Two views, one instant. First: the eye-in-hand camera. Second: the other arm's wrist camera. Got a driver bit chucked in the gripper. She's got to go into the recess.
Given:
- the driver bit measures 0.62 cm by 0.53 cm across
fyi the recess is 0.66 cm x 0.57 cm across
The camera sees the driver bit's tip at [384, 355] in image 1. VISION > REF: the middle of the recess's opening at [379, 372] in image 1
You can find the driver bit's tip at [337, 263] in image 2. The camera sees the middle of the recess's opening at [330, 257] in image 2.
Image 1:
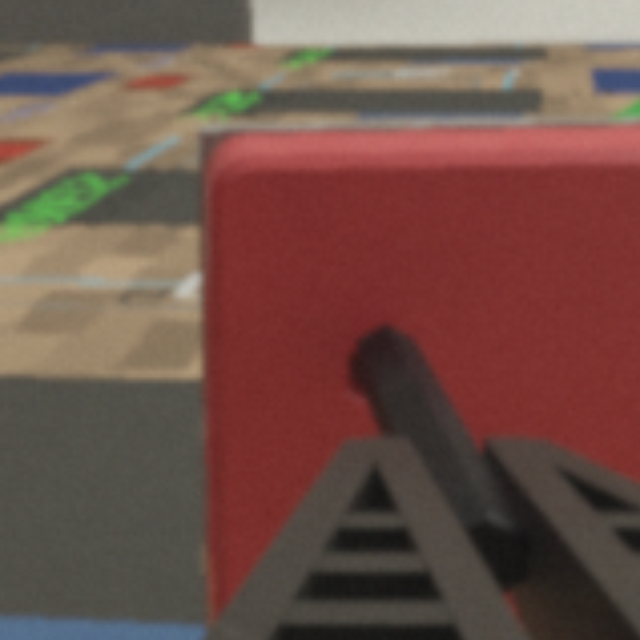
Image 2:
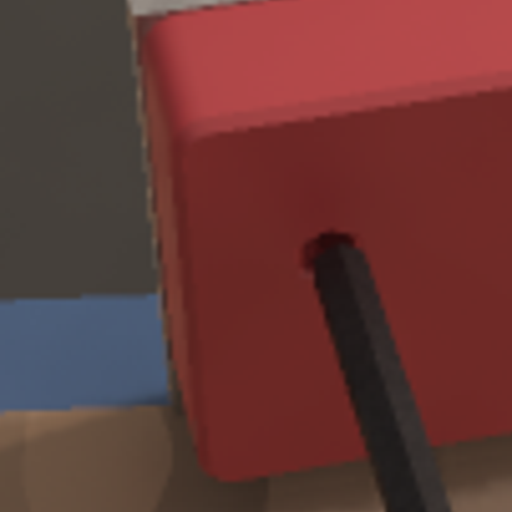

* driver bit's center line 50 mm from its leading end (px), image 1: [461, 512]
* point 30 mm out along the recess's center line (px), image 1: [417, 456]
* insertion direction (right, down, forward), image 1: [0.00, -0.29, 0.96]
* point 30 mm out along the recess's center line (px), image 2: [396, 463]
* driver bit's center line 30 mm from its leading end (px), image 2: [406, 474]
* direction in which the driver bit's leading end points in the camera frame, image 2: [-0.21, -0.66, 0.72]
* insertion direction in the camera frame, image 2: [-0.21, -0.66, 0.72]
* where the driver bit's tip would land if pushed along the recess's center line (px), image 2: [330, 239]
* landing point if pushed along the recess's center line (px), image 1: [380, 347]
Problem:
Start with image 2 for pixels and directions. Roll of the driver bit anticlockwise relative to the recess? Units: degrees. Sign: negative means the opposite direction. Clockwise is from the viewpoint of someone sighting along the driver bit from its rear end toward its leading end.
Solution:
-1
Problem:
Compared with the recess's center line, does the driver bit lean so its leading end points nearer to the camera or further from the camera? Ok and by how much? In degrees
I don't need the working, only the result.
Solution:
0°
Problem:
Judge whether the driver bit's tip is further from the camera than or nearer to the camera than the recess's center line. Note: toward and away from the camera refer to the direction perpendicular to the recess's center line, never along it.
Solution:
nearer
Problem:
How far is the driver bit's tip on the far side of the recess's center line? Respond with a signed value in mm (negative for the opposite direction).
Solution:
-2.4
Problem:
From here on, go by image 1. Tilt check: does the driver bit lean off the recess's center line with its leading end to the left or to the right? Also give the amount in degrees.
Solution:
0°
